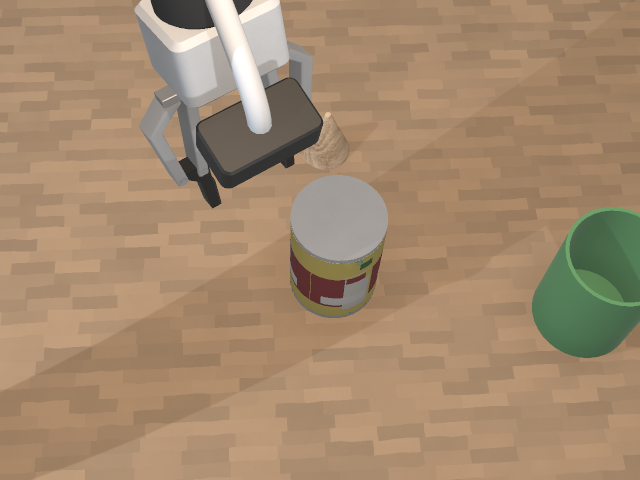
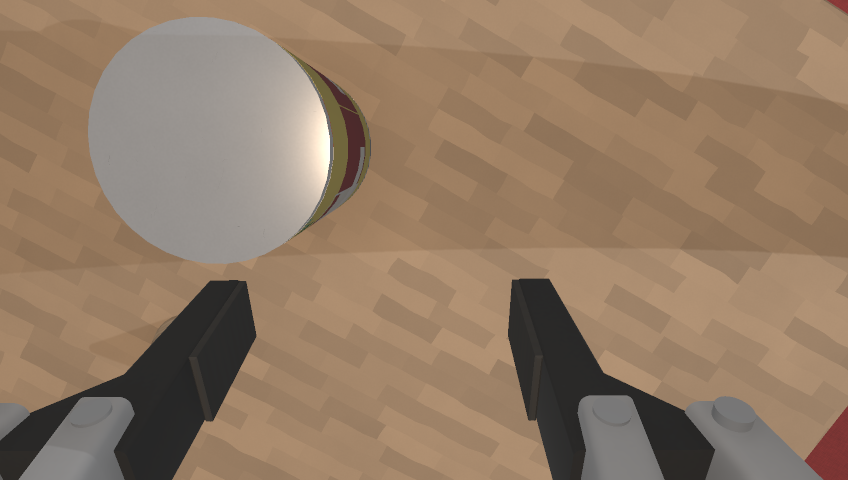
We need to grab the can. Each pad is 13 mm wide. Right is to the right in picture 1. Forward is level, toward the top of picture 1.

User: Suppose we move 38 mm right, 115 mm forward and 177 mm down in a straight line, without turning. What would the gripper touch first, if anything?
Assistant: The cone
